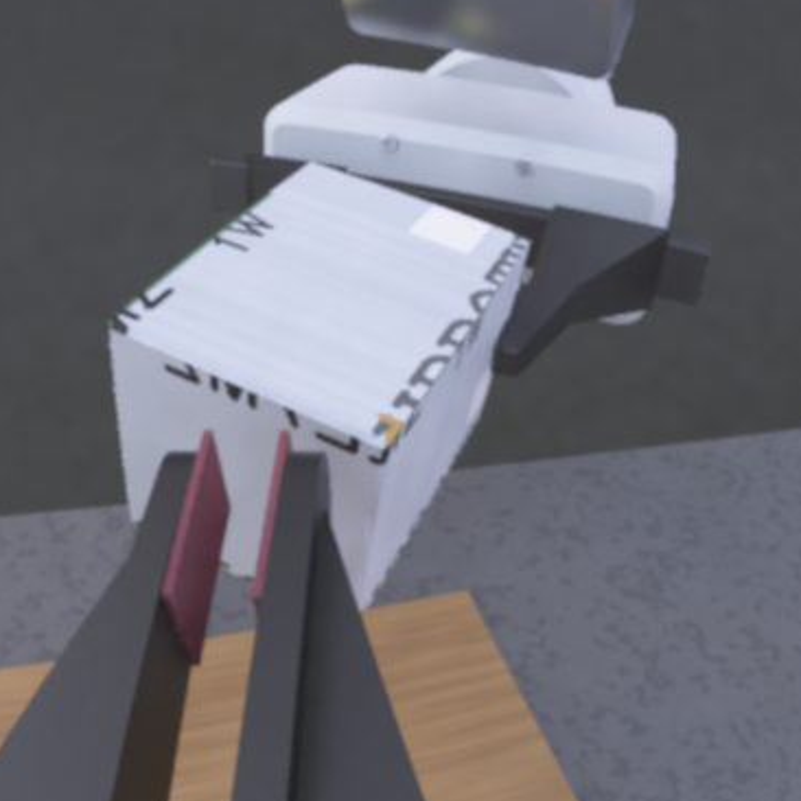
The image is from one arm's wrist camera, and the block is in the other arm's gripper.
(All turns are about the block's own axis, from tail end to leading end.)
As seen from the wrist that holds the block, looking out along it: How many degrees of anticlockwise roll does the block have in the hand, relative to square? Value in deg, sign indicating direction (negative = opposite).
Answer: 7

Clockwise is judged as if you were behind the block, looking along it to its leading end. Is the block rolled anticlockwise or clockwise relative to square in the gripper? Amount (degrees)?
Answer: Anticlockwise, 7°

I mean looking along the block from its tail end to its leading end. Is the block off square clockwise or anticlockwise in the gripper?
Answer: Anticlockwise

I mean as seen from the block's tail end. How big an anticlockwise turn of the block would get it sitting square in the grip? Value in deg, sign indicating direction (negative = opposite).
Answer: -7
